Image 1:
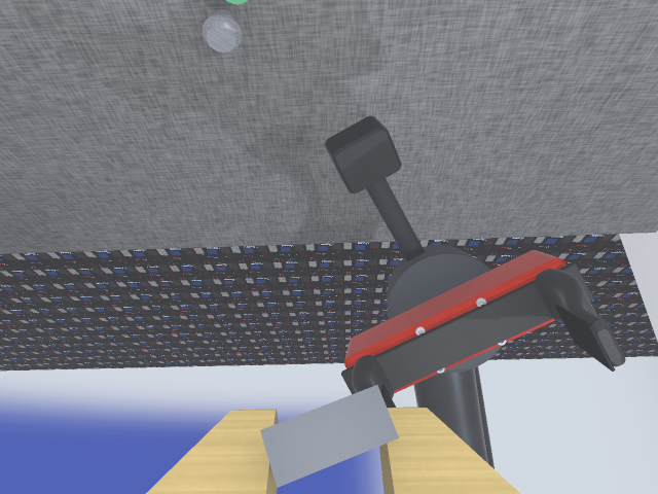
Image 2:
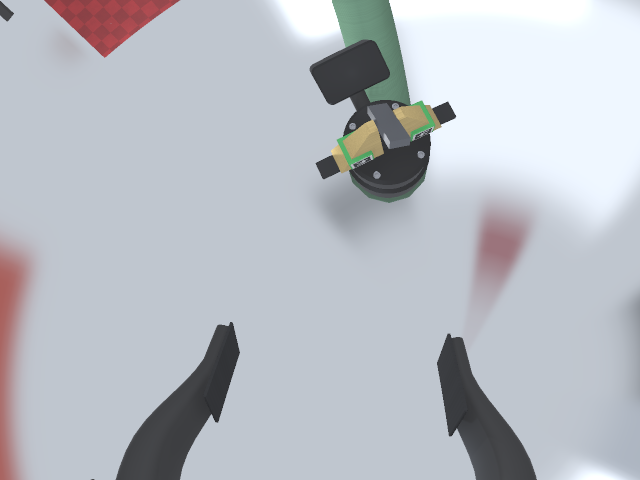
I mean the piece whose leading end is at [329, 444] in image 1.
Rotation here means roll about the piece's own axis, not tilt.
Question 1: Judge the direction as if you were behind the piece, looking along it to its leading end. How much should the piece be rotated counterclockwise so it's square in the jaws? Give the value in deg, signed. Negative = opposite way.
-20
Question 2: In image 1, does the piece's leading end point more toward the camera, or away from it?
Away
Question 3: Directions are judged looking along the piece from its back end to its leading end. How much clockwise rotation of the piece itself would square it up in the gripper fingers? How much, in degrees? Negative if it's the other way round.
20
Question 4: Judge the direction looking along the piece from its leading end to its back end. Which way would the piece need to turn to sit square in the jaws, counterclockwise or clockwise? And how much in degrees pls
20 degrees counterclockwise
